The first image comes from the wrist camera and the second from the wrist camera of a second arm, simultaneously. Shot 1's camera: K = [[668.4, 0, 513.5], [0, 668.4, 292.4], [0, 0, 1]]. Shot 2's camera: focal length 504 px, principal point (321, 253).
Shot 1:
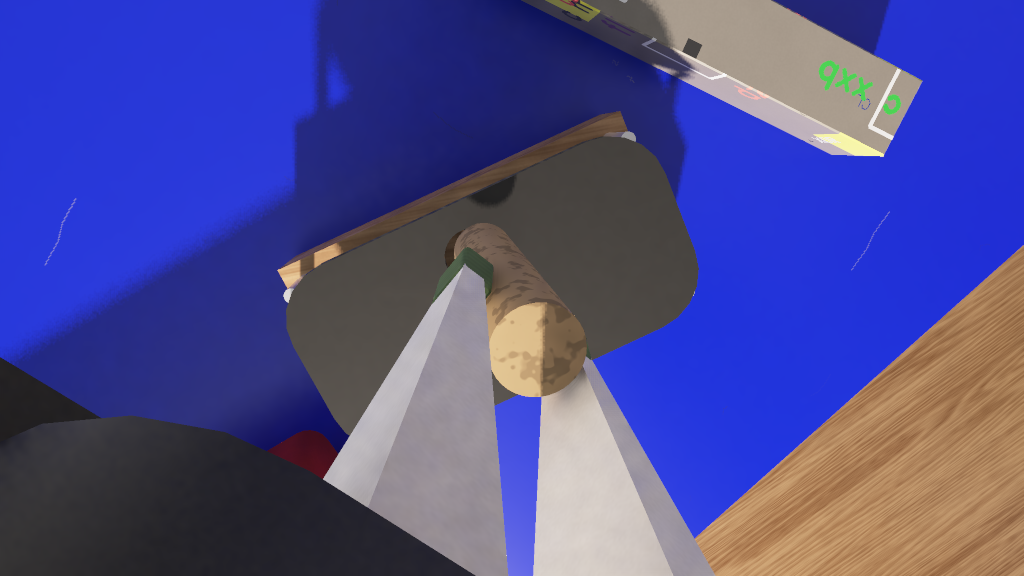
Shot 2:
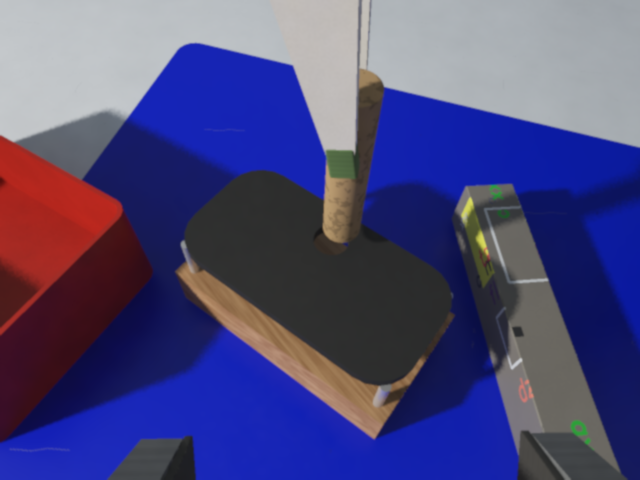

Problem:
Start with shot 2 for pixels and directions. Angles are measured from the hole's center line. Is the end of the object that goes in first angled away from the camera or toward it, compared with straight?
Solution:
away
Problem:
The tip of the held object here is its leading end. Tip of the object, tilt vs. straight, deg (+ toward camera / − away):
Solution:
-3.6°
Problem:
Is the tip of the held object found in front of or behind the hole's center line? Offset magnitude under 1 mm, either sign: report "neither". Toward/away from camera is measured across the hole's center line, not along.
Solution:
neither
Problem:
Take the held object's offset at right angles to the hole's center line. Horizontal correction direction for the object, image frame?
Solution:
left
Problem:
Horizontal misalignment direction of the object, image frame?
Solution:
right
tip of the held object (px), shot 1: (483, 252)
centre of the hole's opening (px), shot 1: (473, 256)
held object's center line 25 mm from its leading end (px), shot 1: (493, 270)
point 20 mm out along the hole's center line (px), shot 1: (476, 267)
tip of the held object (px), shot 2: (341, 226)
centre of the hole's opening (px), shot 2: (331, 239)
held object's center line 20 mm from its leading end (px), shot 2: (344, 203)
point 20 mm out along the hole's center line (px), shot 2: (333, 216)
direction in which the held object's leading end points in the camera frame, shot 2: [-0.03, 0.47, 0.88]
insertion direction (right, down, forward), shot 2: [-0.04, 0.52, 0.85]
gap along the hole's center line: 1.23 cm
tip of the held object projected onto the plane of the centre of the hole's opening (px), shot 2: (339, 240)
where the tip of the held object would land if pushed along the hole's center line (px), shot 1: (480, 245)
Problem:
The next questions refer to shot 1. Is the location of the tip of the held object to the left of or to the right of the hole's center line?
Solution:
right
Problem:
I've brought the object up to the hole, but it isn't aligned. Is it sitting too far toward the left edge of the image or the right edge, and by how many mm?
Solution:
The right edge, 2.5 mm
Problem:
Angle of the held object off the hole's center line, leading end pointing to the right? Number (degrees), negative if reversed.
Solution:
-2.7
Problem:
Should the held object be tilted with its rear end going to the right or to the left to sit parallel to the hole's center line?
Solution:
left
